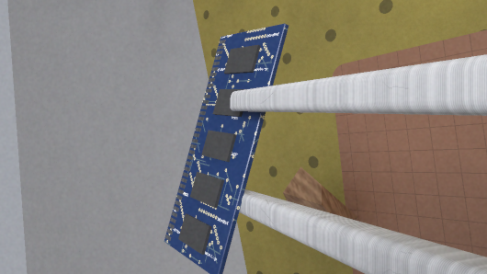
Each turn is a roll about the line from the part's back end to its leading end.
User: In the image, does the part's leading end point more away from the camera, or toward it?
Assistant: away
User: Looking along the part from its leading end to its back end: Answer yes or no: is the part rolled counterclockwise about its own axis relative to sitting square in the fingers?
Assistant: yes
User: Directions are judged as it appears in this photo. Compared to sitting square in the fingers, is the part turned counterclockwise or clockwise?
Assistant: clockwise
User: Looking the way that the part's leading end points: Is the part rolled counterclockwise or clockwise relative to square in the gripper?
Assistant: clockwise
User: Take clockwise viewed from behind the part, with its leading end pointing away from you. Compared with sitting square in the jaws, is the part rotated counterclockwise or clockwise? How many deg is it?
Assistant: 17° clockwise
